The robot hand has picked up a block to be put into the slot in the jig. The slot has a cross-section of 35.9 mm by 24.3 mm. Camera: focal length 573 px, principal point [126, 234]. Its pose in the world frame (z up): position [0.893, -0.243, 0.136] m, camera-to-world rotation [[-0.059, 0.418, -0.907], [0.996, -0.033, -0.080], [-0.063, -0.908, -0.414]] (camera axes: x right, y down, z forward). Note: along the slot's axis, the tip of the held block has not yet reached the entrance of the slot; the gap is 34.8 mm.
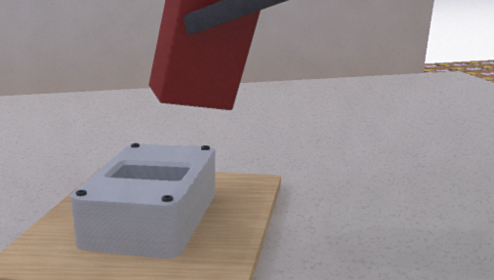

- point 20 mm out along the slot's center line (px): [147, 129]
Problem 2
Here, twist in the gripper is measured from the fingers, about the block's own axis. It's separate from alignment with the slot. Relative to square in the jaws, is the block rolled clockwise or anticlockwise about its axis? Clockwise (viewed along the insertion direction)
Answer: anticlockwise
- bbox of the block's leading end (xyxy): [149, 86, 231, 110]
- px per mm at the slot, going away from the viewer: 0.6
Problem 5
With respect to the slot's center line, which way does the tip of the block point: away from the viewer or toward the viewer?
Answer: away
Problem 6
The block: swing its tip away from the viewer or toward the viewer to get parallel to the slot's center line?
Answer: toward
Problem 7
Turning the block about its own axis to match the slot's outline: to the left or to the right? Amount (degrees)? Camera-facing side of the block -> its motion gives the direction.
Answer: left, 31 degrees
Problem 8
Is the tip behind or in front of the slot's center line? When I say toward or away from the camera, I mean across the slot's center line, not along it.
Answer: in front
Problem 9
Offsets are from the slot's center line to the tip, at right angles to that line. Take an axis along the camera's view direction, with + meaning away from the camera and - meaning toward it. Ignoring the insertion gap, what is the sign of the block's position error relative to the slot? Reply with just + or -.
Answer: -
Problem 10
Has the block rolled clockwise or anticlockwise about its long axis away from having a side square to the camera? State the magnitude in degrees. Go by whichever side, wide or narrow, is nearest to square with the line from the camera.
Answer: anticlockwise, 20 degrees
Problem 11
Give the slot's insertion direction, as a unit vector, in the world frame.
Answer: [0.00, 0.00, -1.00]
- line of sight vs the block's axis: 73 degrees
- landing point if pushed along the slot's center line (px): [190, 170]
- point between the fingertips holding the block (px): [195, 21]
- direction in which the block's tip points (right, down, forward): [-0.17, 0.84, 0.52]
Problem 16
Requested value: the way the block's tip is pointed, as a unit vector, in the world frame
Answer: [-0.11, -0.24, -0.96]
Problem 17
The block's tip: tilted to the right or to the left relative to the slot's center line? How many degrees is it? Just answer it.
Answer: left, 14 degrees
